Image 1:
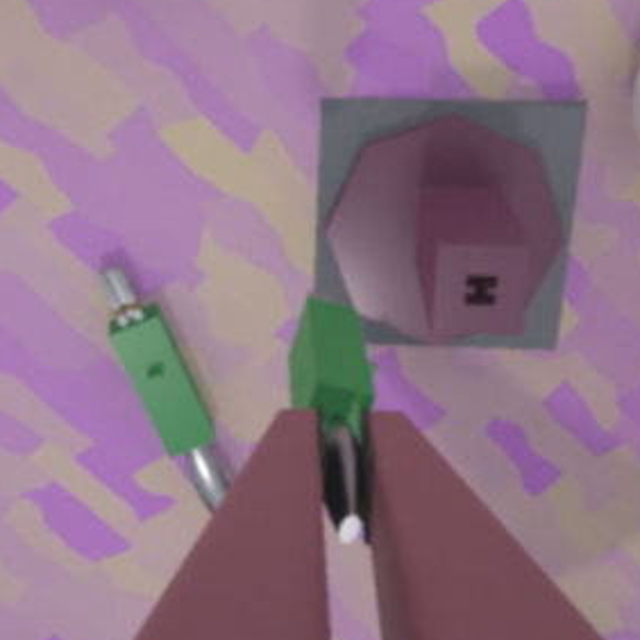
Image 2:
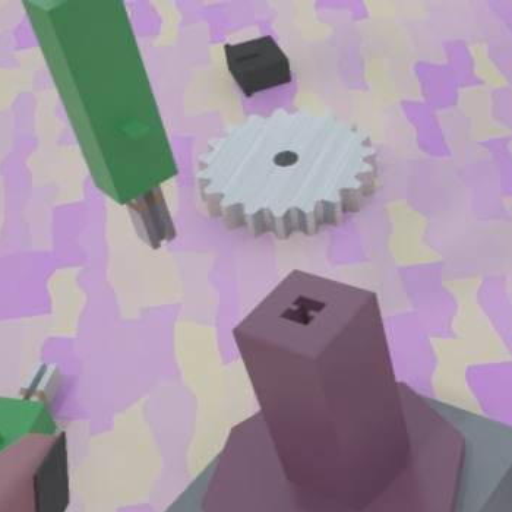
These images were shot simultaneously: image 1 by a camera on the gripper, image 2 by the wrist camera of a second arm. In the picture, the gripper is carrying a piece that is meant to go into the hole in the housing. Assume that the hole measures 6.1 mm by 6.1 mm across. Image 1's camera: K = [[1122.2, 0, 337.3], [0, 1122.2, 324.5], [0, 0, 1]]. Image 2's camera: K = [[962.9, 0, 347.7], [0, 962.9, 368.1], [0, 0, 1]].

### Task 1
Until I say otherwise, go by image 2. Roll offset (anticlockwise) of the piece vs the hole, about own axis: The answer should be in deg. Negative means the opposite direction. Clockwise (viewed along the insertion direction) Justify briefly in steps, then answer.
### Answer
Across its tip, its midline runs from x=148, y=245 to x=168, y=233
Matched to the hole, that would run from x=150, y=246 to x=166, y=232
So it's rolled about 14° clockwise
So: -14
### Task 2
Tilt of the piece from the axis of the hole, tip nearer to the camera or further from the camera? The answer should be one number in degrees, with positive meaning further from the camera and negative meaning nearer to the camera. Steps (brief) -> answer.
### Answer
If it were straight, the piece would be seen about 58° from end-on
It's seen about 56° from end-on
Its back end leans 58 - 56 = 2° nearer to the camera, so its tip points further from the camera
So: +2
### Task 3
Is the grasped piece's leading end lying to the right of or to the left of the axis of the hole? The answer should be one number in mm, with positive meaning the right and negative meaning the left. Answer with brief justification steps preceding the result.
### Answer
Tip at x=158, y=239, hole at x=303, y=309
Gap along the axis ≈ 7.8 mm
Pushed straight in, it lands at x=172, y=272
Its miss has a component of 110.9 px to the left
Scale that way ≈ 5.48 px/mm
Offset = 110.9 / 5.48 = 20.2 mm
So: -20.2
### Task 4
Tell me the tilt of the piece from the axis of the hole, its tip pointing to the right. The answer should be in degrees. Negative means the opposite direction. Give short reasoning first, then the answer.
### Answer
Tip at x=158, y=239
30 mm back along its center line: x=106, y=94
If it were straight, that would be at x=99, y=93
The difference has a component of 6.5 px to the right
At about 6.13 px/mm, that's 6.5 / 6.13 = 1.1 mm
Its back end leans asin(1.1 / 30) = 2° that way, so its tip points to the left
So: -2
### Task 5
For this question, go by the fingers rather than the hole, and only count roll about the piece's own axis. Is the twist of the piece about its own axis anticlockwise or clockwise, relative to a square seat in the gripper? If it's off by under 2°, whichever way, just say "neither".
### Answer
Clockwise
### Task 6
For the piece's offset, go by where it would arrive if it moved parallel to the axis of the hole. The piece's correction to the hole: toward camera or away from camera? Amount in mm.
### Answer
Toward camera, 24.3 mm.
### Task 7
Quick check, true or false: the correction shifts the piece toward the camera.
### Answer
True
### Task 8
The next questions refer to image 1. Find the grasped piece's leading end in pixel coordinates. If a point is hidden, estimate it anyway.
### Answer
x=318, y=304
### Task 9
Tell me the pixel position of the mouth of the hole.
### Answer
x=481, y=290
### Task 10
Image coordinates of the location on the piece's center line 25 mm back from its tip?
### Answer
x=325, y=360
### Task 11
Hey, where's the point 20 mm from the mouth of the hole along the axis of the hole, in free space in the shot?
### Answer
x=495, y=330
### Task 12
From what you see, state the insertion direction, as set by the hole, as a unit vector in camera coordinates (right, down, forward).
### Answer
[-0.01, -0.38, 0.92]
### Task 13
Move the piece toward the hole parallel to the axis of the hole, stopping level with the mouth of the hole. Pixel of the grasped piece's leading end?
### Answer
x=318, y=290
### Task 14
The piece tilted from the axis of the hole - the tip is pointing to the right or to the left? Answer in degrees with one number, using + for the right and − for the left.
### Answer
-3
